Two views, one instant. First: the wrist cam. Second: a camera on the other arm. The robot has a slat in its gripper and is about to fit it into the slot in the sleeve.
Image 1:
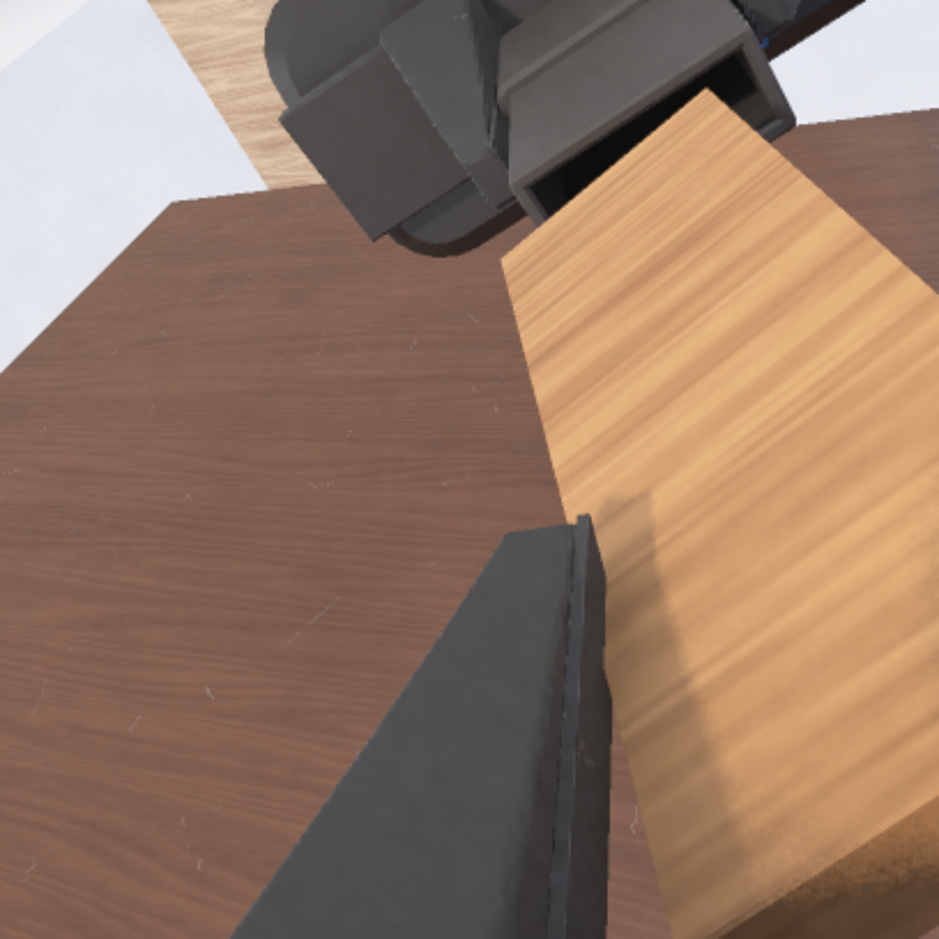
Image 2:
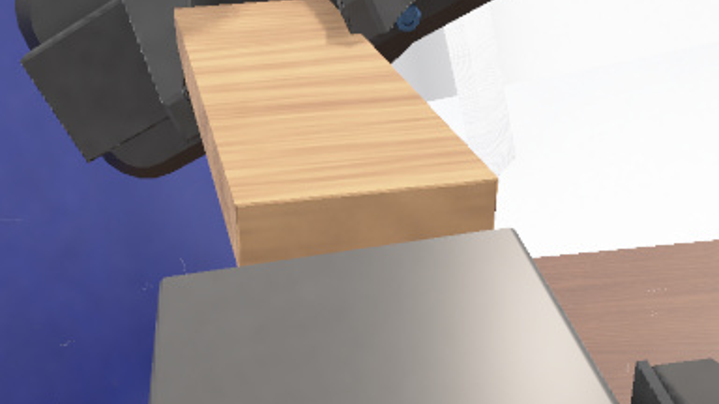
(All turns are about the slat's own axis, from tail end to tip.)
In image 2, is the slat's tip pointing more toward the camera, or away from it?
toward

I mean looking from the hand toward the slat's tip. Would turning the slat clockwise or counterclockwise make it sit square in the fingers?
clockwise
